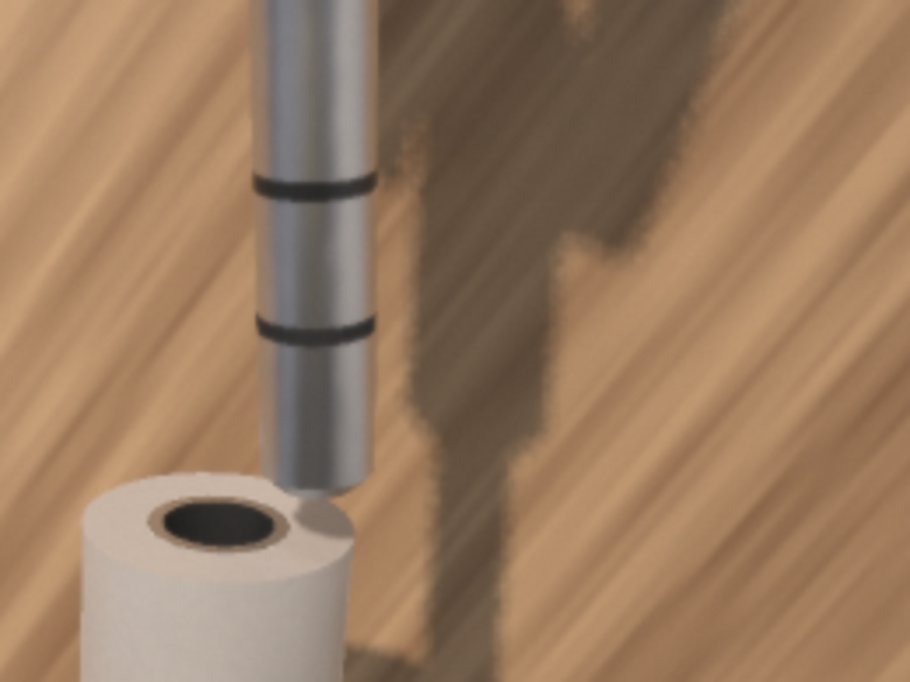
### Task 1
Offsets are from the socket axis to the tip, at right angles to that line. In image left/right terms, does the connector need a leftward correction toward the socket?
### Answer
Yes
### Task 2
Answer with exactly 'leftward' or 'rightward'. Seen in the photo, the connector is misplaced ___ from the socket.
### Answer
rightward
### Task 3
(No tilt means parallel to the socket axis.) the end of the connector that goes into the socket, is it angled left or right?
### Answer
right
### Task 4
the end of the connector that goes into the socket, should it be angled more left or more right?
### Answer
left
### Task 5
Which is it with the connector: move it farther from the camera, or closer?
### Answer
Move it farther from the camera, 4.9 mm.
